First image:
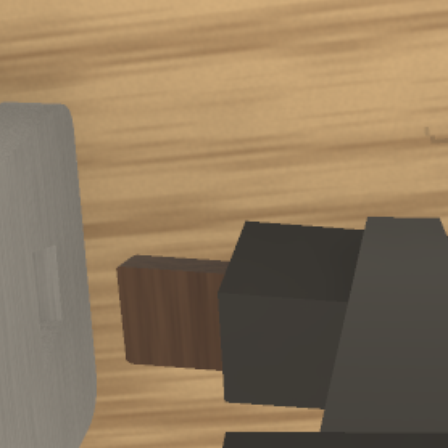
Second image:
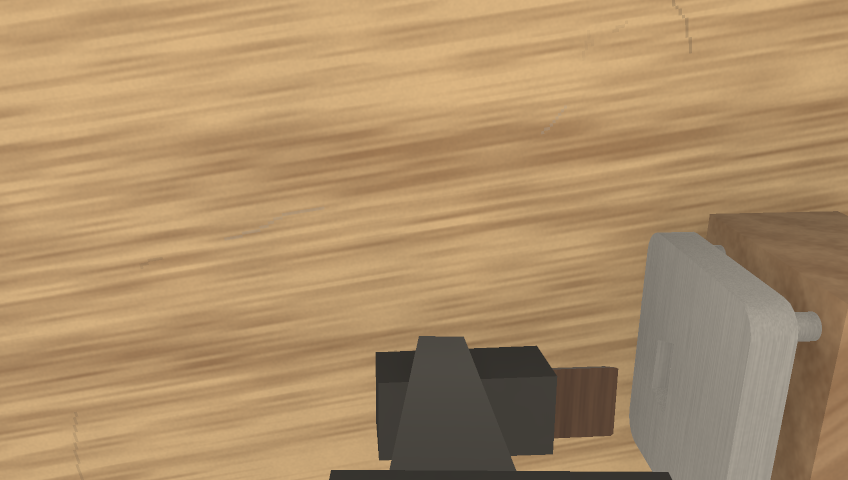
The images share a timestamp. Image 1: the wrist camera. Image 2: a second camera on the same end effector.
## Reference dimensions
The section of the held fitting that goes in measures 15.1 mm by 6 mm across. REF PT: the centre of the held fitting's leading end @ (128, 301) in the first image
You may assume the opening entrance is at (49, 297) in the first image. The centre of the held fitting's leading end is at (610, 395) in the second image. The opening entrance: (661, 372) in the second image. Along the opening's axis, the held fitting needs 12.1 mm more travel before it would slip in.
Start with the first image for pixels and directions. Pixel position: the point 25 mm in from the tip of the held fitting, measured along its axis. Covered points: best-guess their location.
(321, 315)
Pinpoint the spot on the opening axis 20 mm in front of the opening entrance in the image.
(197, 305)
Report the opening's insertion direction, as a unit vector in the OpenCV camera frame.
[-1.00, -0.03, 0.08]
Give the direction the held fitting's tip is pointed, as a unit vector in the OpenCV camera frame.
[-0.99, -0.05, 0.10]
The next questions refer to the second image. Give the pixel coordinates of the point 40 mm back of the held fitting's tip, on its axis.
(417, 402)
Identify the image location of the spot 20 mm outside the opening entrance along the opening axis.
(568, 376)
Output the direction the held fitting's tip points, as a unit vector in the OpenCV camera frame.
[1.00, -0.02, 0.10]
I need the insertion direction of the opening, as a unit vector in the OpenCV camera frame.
[1.00, -0.02, 0.07]
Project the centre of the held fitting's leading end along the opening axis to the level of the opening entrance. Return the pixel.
(668, 393)
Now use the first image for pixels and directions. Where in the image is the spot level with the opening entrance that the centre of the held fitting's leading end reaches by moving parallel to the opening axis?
(36, 297)
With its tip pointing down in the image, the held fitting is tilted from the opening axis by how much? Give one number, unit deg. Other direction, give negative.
-1
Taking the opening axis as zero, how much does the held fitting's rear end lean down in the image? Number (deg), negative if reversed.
1
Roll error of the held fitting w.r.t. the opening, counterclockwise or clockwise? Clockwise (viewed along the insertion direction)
counterclockwise
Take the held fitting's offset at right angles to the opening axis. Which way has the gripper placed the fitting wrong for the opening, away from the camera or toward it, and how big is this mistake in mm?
Toward the camera, 4.8 mm.
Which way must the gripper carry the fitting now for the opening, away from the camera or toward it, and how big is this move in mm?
Away from the camera, 4.8 mm.
